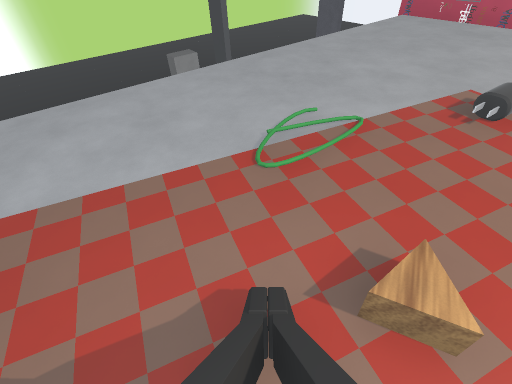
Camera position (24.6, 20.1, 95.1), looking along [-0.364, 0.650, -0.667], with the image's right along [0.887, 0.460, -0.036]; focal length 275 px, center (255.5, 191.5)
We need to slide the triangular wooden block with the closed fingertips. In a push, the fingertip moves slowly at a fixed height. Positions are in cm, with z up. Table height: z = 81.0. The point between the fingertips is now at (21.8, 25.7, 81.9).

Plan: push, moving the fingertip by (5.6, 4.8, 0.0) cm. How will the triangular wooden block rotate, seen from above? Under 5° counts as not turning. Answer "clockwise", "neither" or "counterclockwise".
clockwise
